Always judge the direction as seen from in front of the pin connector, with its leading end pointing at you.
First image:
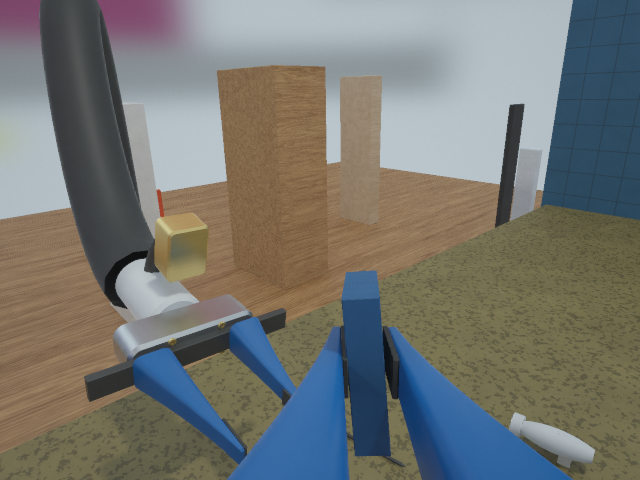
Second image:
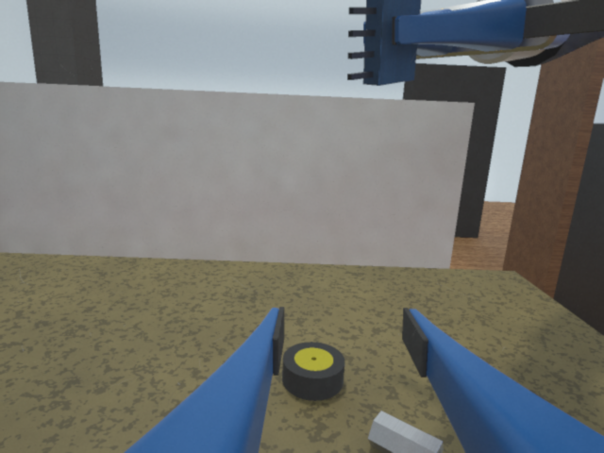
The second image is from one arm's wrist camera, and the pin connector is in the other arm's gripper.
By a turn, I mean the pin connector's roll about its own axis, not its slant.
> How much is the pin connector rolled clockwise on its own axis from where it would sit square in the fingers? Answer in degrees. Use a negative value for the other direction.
+5
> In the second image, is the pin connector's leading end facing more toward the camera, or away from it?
Toward
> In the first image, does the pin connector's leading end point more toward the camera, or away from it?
Away
